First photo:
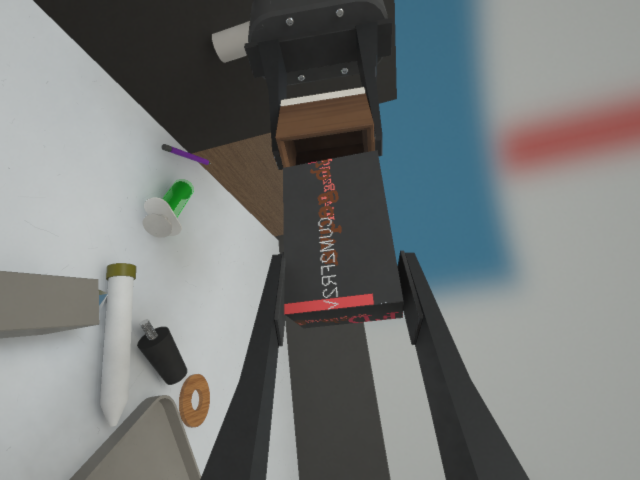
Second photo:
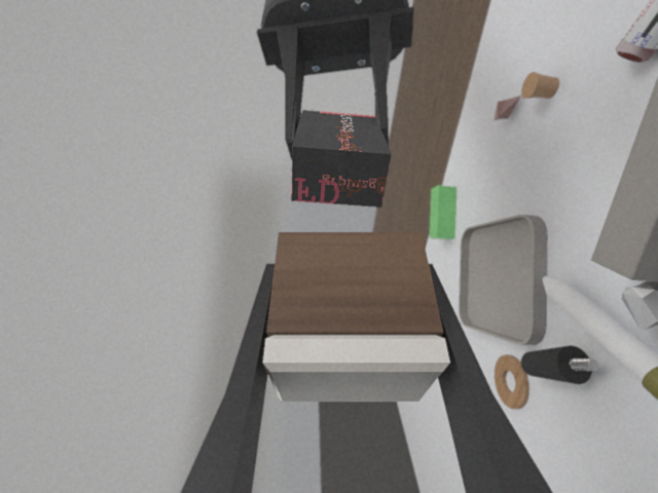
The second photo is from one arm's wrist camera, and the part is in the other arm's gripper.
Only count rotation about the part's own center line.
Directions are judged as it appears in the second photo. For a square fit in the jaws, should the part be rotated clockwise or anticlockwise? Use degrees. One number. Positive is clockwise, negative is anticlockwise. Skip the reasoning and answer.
-11

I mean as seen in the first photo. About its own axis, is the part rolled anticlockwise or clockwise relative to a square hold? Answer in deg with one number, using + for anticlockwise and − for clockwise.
11

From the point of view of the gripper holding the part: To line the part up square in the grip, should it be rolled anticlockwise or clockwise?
clockwise

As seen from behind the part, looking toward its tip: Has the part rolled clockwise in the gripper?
no
